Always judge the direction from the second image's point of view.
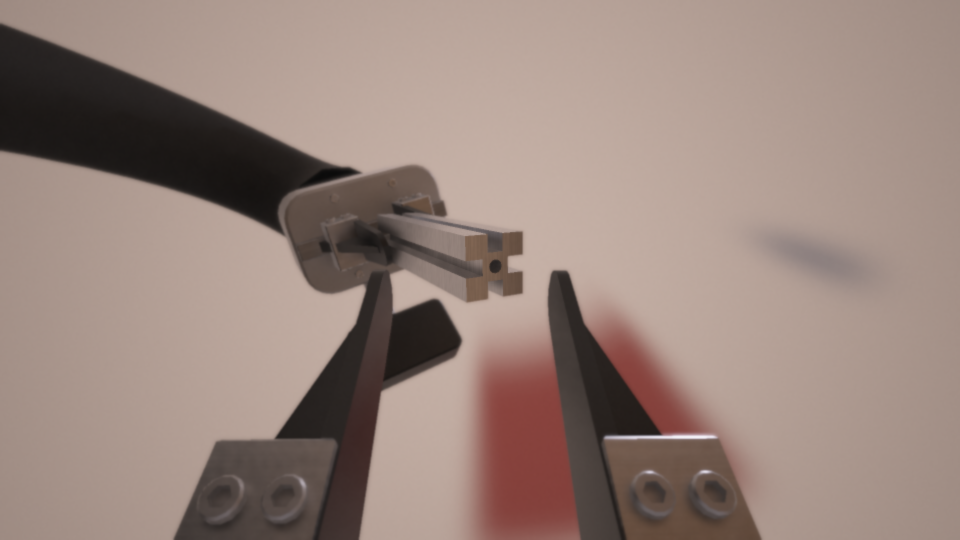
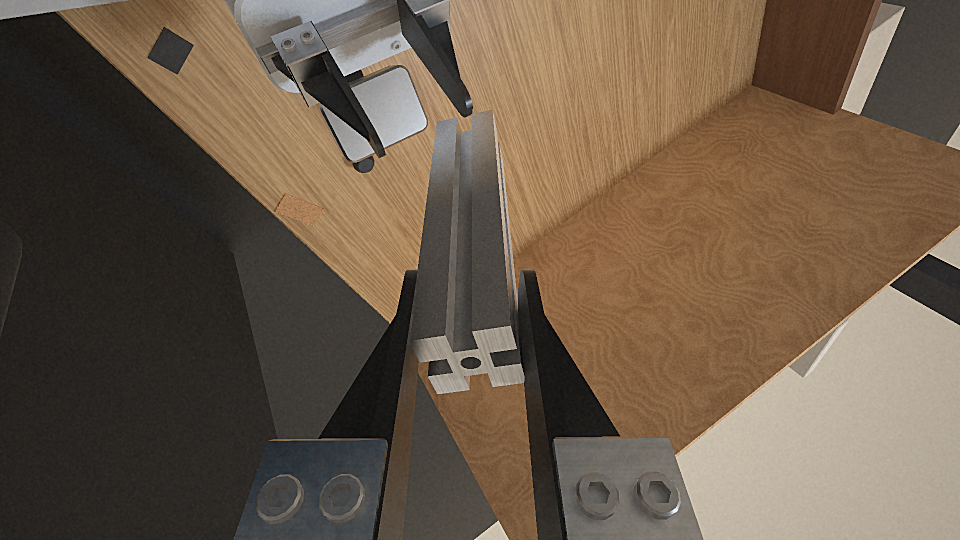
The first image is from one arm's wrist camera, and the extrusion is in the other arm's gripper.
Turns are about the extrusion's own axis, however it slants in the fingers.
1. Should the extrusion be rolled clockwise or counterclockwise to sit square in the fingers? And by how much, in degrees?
Clockwise, 13.4°
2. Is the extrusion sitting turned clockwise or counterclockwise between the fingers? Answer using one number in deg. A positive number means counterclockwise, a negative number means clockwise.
+13.4
